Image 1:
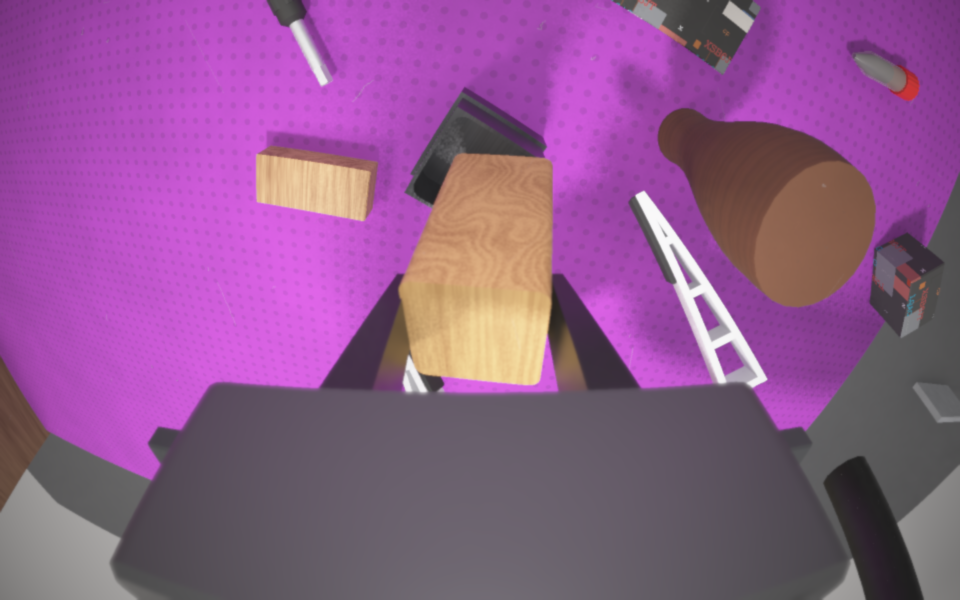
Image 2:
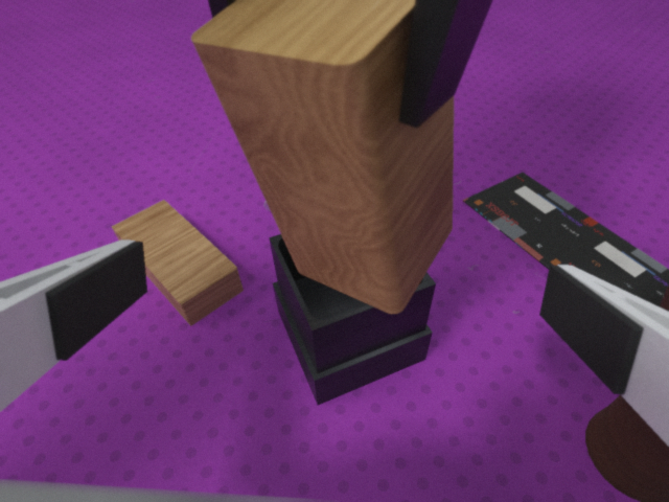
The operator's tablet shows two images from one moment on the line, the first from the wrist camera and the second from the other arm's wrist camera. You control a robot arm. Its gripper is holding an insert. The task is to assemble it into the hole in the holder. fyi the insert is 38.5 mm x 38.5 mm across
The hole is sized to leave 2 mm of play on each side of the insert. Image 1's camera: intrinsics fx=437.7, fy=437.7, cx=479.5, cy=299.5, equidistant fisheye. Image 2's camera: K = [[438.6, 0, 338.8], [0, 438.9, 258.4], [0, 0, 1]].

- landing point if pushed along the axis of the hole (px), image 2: (372,279)
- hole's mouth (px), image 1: (474,177)
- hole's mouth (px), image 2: (348,259)
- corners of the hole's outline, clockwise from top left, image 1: (458,112), (542,165), (488,238), (408,191)
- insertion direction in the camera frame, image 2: [0.02, 0.67, 0.74]
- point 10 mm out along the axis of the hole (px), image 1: (473,185)
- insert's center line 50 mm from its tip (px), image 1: (486,279)
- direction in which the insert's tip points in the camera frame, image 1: [0.14, -0.69, 0.71]
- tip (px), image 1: (502,198)

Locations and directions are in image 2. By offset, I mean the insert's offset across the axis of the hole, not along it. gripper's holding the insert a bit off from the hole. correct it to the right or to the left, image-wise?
to the left

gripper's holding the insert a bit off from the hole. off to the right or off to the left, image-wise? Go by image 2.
to the right
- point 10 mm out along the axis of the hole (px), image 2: (347,240)
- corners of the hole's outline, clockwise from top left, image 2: (274,239), (374,207), (429,282), (315,324)

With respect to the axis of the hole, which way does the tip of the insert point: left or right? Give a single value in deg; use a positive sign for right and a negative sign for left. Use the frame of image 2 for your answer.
9.7
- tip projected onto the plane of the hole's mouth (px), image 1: (502,185)

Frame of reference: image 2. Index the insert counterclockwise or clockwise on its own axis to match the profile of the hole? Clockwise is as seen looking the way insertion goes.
clockwise
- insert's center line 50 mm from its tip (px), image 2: (346,113)
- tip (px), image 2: (374,246)

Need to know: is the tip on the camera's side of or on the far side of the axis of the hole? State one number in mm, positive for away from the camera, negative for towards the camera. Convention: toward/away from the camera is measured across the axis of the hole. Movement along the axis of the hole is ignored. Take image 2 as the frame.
-9

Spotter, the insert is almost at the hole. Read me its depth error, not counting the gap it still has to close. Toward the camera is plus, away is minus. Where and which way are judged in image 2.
+9 mm
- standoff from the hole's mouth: 16 mm

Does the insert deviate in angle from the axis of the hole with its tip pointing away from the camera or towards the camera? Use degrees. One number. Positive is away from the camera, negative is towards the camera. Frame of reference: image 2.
5.1

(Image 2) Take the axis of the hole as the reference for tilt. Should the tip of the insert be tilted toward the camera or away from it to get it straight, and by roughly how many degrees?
Toward the camera, 5.1°

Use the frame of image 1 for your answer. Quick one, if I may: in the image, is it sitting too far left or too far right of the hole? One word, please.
right

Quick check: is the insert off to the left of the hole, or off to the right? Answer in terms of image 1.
It's off to the right.

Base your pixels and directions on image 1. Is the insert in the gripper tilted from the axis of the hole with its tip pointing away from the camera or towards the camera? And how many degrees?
towards, 9.7 deg

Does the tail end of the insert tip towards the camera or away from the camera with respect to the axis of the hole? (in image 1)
away
